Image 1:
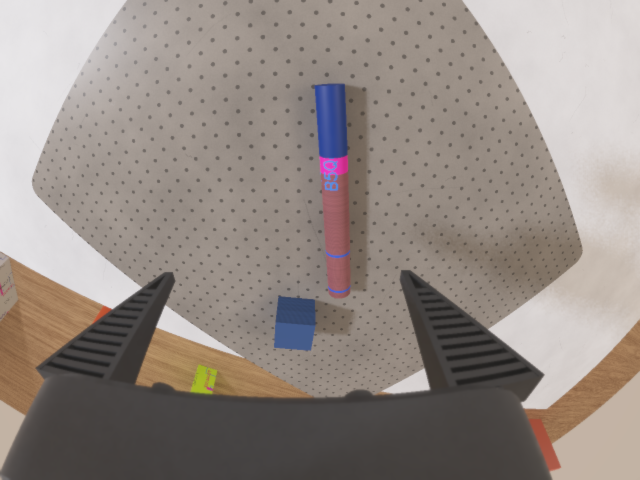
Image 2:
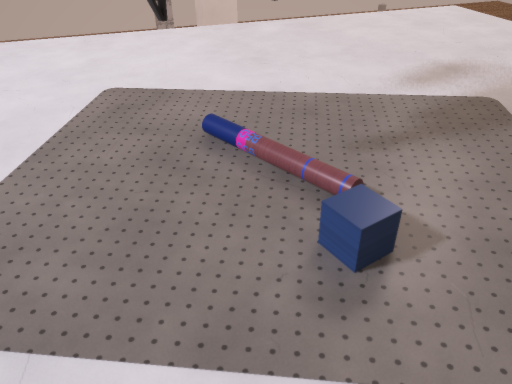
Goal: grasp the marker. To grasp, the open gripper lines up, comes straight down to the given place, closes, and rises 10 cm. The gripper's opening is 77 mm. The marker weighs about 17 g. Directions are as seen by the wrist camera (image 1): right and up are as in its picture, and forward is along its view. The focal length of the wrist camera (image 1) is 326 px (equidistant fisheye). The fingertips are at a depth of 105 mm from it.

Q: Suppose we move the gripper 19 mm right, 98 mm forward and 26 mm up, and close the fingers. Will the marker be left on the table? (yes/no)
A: no

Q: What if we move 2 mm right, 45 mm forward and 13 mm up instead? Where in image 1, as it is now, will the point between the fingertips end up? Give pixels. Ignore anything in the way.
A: (299, 237)

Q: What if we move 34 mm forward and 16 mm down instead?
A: (292, 304)

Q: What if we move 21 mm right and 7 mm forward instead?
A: (345, 275)

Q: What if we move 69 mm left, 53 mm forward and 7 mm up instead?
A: (166, 250)
